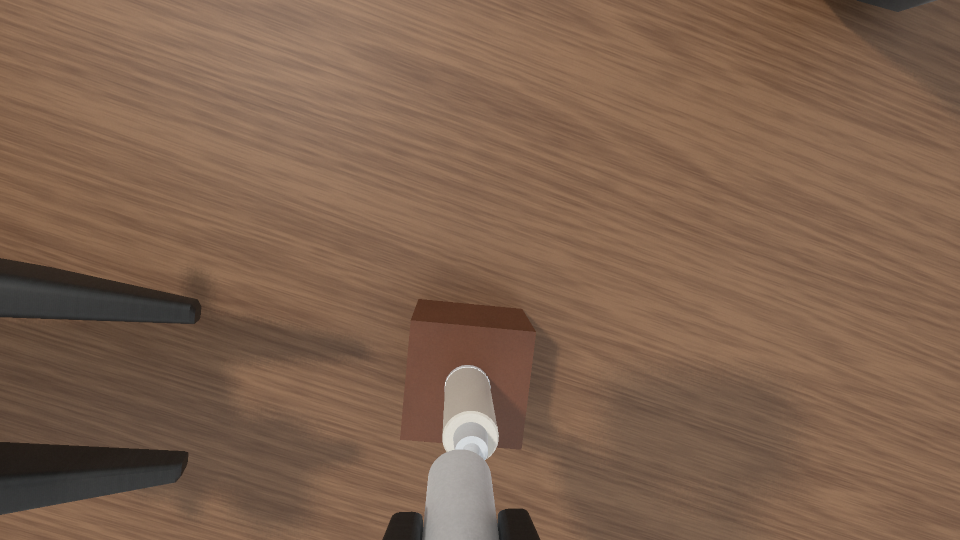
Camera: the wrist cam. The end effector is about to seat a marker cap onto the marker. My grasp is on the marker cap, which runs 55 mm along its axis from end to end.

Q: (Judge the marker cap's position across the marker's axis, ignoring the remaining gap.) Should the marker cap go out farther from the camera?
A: Yes

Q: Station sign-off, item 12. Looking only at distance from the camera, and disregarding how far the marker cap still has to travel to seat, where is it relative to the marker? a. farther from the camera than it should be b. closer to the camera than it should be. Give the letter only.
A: b

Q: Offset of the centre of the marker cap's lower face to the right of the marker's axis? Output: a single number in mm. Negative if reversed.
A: -3

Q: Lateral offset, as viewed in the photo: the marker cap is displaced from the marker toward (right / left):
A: Left

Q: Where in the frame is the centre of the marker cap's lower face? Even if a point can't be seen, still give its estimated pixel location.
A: (459, 478)

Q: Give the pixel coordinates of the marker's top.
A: (472, 461)

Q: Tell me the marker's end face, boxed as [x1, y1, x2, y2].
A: [466, 455, 477, 466]

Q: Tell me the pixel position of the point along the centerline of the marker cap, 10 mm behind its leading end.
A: (460, 505)

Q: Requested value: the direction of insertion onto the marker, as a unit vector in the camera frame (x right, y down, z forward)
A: [-0.04, -0.14, 0.99]

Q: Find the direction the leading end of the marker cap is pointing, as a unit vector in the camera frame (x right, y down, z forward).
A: [-0.04, -0.14, 0.99]

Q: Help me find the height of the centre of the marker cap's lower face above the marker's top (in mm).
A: 26 mm

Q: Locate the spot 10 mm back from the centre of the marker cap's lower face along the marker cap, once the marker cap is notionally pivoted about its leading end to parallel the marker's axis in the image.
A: (460, 505)

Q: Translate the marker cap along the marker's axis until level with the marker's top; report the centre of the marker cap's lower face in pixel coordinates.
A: (458, 426)

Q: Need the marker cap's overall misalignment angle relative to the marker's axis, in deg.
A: 0 deg
